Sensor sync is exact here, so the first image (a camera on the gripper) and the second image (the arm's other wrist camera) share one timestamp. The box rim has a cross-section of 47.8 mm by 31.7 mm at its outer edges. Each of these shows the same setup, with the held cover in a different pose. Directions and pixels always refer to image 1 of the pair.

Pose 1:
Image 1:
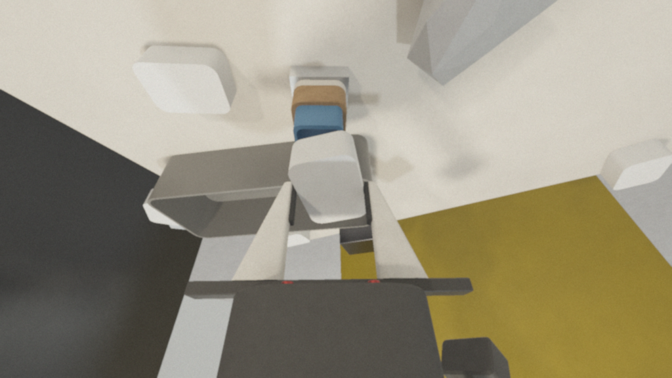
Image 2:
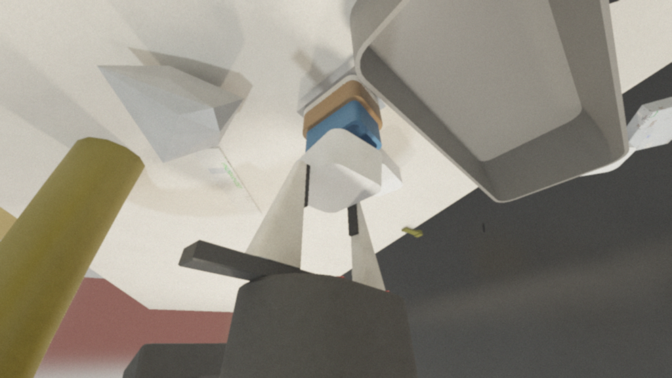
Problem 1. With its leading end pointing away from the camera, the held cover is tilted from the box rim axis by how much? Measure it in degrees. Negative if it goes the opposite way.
+9.2

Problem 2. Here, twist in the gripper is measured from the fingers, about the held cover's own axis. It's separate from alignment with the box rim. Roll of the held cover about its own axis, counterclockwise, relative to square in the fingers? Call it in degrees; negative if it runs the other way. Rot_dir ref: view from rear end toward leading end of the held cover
+14.4

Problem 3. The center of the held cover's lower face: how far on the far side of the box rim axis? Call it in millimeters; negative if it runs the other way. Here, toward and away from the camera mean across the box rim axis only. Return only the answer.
-1
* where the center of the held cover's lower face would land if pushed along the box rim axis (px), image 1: (330, 152)
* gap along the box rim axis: 15 mm

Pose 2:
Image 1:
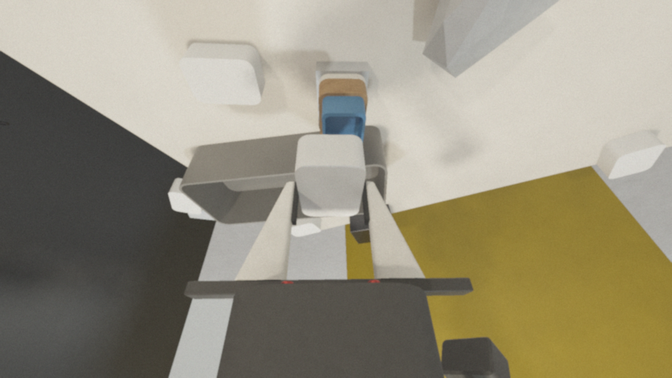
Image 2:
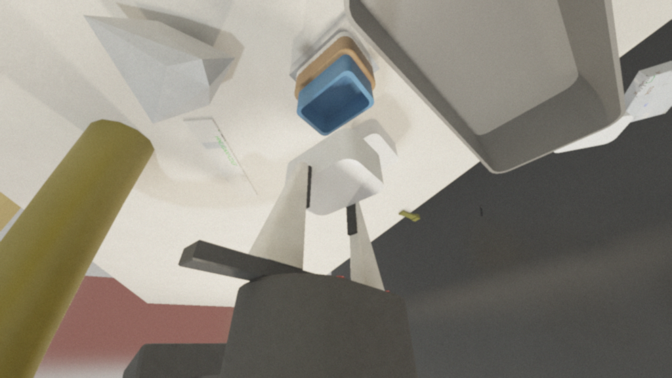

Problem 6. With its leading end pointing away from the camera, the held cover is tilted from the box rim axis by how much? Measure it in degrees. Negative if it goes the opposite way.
0.0

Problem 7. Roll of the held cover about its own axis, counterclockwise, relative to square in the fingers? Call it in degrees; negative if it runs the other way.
0.0

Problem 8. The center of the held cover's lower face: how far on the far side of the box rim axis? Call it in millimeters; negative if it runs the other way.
-11
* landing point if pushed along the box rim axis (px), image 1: (330, 127)
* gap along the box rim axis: 37 mm

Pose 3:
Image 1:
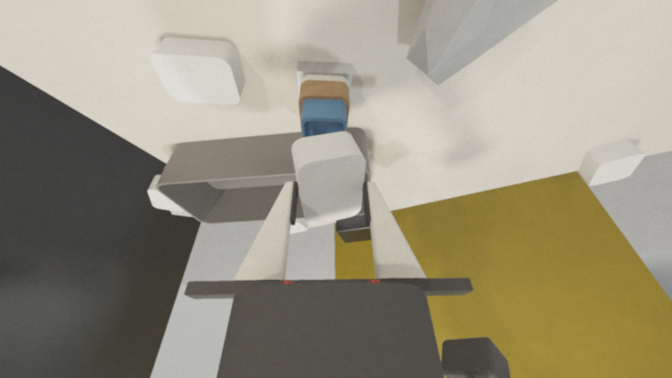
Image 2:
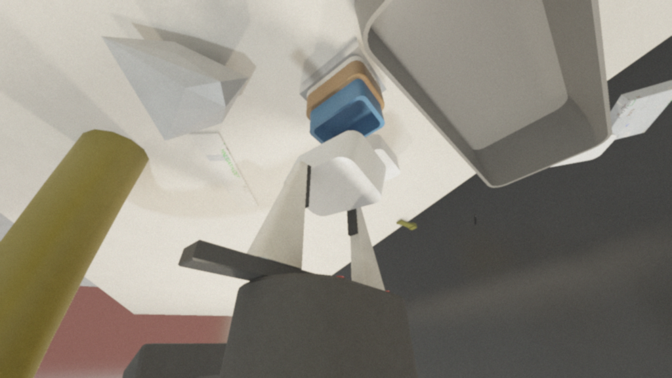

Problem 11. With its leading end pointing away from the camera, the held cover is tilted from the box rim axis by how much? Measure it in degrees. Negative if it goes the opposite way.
+11.3

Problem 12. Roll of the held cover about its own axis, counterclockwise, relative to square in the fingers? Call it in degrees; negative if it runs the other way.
+1.4

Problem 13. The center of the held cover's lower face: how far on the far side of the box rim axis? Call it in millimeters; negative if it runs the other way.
-8
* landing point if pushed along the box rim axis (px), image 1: (324, 135)
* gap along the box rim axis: 31 mm

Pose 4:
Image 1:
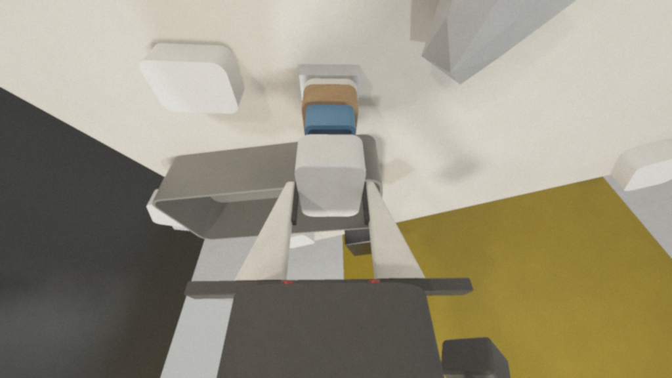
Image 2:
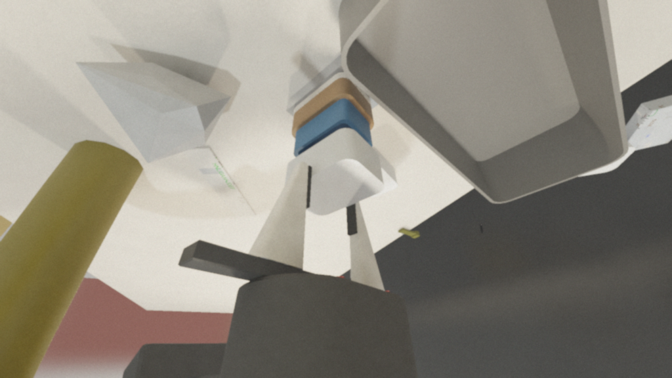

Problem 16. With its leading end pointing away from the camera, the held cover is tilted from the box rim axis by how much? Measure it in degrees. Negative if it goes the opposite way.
0.0

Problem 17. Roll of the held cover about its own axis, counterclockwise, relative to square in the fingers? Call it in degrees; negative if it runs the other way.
0.0

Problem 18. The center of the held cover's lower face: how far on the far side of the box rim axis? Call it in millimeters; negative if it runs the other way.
0
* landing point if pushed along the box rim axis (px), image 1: (330, 153)
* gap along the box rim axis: 11 mm

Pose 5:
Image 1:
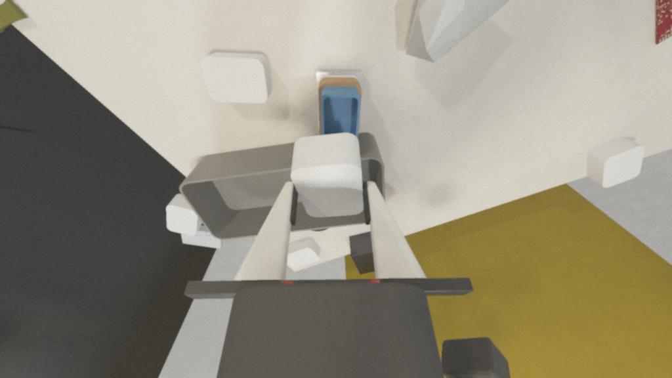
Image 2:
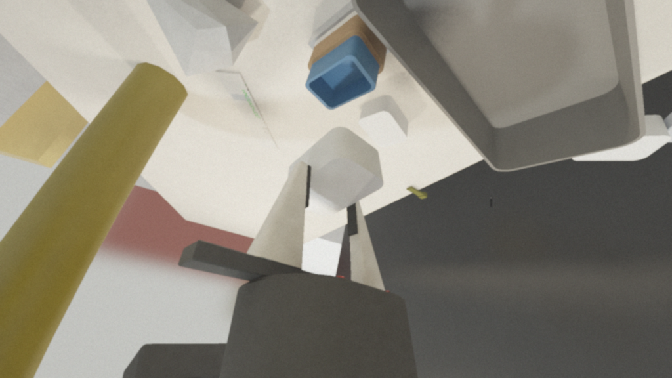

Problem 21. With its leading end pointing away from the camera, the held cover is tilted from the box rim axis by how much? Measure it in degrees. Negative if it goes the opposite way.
-16.3

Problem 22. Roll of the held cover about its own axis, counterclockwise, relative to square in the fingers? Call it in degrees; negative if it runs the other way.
+7.9

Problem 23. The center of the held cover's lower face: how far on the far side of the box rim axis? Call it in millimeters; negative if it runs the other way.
+3
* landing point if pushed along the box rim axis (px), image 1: (330, 126)
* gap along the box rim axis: 62 mm

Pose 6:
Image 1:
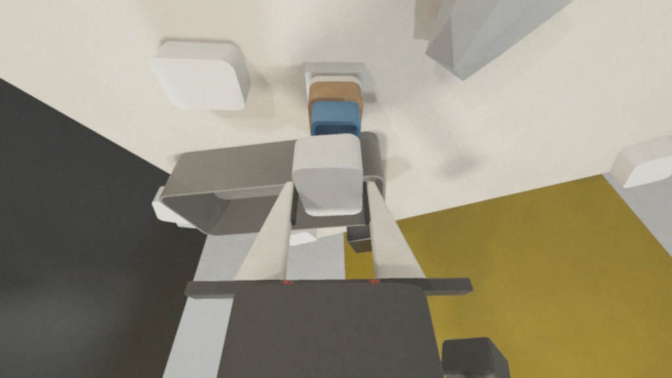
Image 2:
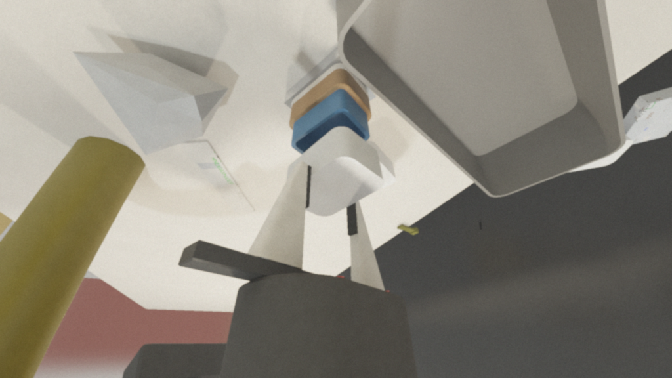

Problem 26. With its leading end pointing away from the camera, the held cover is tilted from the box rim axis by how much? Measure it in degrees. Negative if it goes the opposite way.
-1.8

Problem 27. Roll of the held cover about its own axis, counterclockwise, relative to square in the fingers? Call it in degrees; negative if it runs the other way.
+5.6

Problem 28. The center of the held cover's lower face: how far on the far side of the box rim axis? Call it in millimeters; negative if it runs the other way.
-2
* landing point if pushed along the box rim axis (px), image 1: (330, 147)
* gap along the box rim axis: 16 mm
